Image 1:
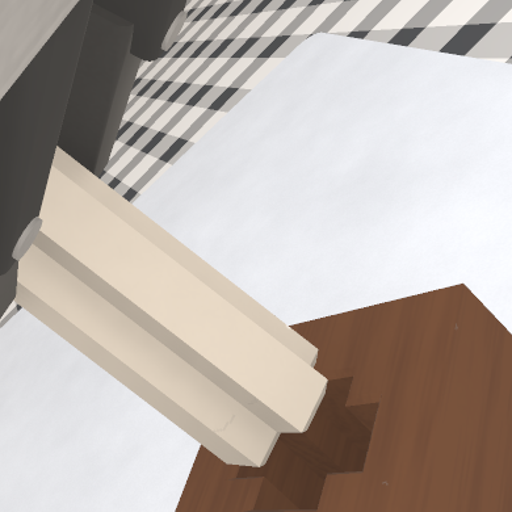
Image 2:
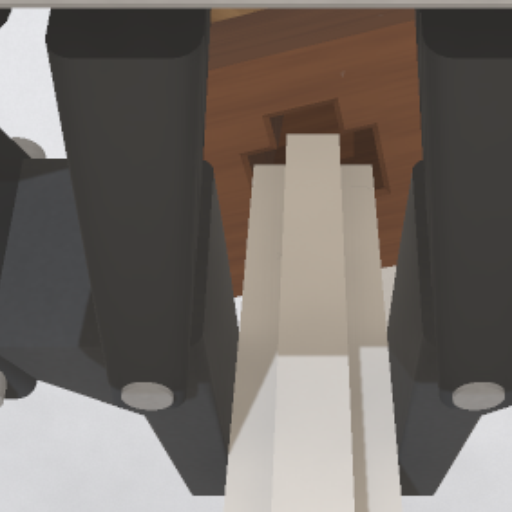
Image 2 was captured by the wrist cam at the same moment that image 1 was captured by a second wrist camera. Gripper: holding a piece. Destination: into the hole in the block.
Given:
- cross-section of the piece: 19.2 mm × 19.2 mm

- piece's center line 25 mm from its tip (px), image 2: (312, 275)

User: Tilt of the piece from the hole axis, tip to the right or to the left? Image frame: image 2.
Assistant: left

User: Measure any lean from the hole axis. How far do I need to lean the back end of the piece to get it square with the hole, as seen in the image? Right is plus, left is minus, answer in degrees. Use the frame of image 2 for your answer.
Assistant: -2.6°
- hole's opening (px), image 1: (299, 437)
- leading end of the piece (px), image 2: (312, 183)

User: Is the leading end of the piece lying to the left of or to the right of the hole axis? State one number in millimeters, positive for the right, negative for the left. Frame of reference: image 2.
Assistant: 0

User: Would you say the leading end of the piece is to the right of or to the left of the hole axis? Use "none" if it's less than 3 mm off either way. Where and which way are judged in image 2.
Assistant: none
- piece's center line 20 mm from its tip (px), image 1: (168, 326)
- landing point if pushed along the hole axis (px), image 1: (304, 436)
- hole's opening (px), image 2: (316, 174)
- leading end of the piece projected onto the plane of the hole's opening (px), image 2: (314, 169)

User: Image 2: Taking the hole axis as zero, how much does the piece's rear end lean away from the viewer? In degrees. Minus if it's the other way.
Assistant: 9.0

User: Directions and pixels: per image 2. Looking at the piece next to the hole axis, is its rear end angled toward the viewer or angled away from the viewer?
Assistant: away
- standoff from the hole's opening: 6 mm
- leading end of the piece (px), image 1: (278, 411)
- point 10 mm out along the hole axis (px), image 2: (314, 197)
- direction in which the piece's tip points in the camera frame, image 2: [0.00, -0.73, 0.69]

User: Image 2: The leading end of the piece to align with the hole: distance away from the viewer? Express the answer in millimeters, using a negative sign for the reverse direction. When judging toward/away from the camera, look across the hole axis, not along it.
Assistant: 1

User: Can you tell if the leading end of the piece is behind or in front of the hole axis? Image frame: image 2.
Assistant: in front
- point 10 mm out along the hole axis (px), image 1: (253, 394)

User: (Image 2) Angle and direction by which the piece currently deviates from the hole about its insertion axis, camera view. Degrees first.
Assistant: 13.8° clockwise

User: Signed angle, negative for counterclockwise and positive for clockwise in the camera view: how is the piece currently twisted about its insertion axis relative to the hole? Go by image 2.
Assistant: 13.8°
